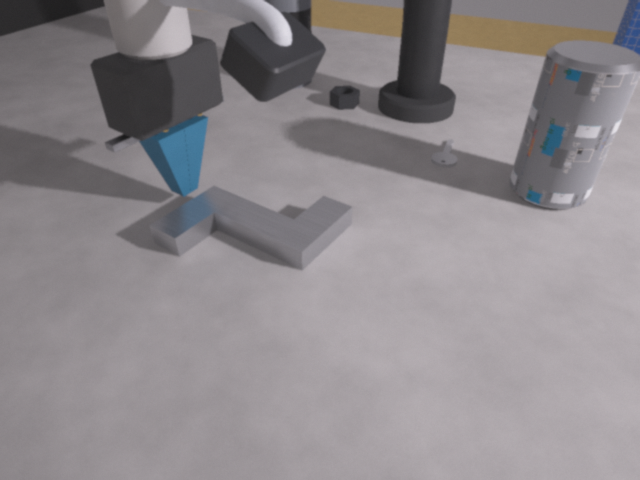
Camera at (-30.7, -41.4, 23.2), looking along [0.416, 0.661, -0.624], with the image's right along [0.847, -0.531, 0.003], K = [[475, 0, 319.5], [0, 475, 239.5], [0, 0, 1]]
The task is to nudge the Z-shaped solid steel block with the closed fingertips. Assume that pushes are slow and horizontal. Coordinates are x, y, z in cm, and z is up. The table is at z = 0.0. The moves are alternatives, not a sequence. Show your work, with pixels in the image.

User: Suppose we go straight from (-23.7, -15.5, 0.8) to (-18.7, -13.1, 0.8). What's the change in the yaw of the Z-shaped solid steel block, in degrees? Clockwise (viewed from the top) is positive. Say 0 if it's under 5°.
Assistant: Center of mass: (254, 224)
Path: (210, 260) to (258, 221)
Looking along the push, its line passes 0.1 cm left of the center of mass.
That leaves almost no lever to turn it.
Answer: 0

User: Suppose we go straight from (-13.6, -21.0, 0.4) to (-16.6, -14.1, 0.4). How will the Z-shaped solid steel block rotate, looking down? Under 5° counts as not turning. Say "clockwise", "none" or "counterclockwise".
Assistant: Center of mass: (254, 224)
Path: (368, 258) to (287, 223)
Looking along the push, its line passes 2.1 cm right of the center of mass.
Pushing on the right turns it counterclockwise.
Answer: counterclockwise
